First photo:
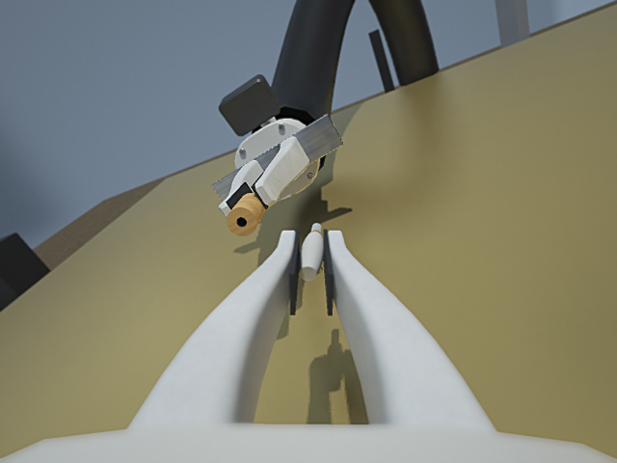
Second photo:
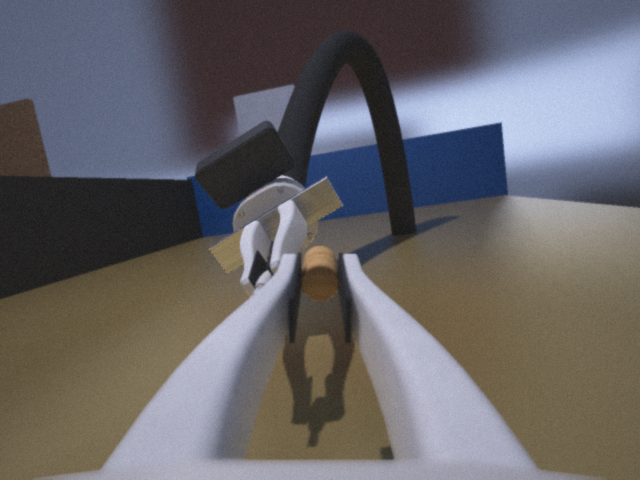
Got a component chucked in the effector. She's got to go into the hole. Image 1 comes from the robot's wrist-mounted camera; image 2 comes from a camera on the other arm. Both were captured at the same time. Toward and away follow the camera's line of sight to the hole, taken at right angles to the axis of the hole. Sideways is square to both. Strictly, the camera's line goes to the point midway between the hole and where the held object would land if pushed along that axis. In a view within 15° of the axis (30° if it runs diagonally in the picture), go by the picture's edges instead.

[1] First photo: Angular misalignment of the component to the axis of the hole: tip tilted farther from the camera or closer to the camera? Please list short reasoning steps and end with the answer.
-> Tip at x=316, y=227
30 mm back along its center line: x=309, y=267
If it were straight, that would be at x=314, y=259
The difference has a component of 10.0 px farther from the camera
At about 2.76 px/mm, that's 10.0 / 2.76 = 3.6 mm
Its rear end leans asin(3.6 / 30) = 7° that way, so its tip points closer to the camera
So: closer
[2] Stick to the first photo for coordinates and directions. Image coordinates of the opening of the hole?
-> x=241, y=222
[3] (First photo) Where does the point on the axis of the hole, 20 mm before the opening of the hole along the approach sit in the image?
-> x=229, y=240
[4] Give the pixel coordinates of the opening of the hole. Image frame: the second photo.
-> x=320, y=261
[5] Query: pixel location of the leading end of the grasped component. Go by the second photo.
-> x=255, y=296
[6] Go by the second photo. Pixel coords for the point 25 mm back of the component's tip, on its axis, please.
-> x=269, y=278
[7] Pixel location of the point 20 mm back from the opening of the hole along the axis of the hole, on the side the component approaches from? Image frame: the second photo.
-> x=320, y=247
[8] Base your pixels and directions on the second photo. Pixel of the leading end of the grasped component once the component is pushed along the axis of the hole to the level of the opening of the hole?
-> x=254, y=299
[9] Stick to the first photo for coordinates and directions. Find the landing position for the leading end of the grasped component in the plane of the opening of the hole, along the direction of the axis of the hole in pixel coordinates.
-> x=317, y=224
